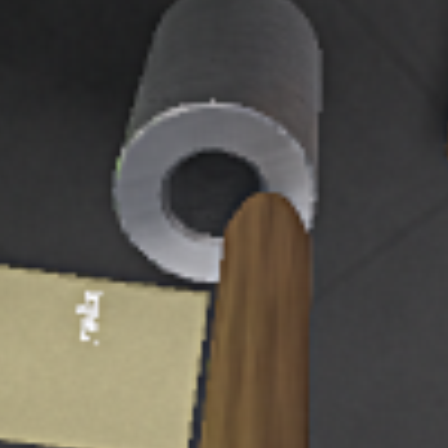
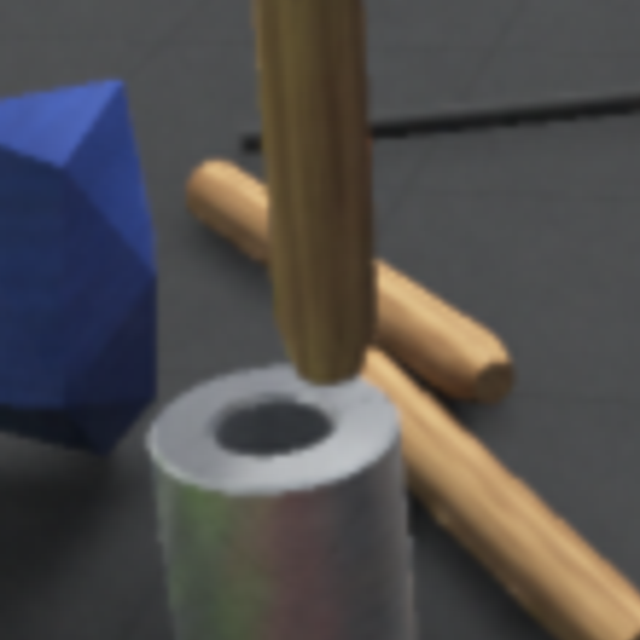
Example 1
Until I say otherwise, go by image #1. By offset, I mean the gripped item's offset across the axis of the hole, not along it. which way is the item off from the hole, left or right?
right
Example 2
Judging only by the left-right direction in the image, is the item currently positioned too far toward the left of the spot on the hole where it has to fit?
No
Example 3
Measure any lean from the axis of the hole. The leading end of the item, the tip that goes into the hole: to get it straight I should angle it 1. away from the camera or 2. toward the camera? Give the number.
1
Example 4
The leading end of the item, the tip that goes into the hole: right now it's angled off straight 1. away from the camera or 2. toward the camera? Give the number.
2
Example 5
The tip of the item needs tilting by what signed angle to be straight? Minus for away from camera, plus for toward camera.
-3°
